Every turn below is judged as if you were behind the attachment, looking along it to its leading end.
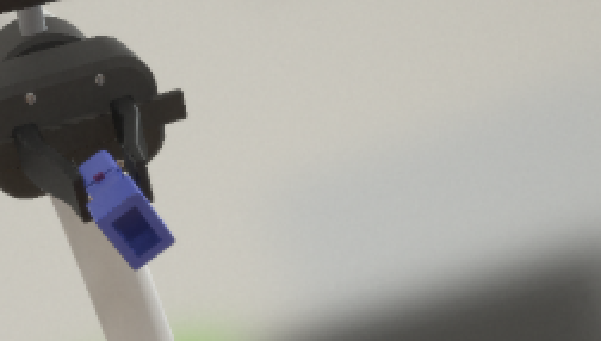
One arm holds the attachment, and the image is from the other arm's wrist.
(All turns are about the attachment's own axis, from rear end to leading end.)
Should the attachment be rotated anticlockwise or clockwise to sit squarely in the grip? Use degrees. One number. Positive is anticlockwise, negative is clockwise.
+22

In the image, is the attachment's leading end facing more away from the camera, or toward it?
toward

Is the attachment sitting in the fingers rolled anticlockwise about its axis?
no
